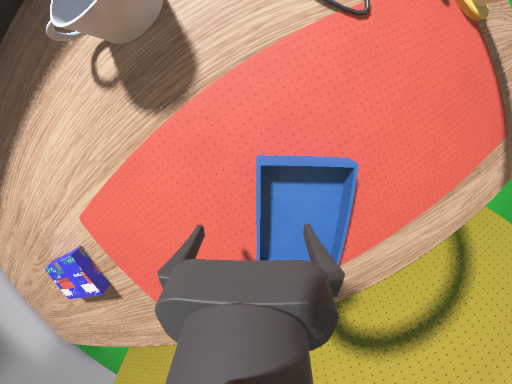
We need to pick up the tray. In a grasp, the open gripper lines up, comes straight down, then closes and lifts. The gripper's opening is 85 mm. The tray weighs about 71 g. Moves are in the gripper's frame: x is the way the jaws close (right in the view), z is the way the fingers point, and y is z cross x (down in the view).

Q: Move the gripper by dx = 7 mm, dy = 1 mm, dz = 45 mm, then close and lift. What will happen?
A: It's held firmly, and lifts cleanly.
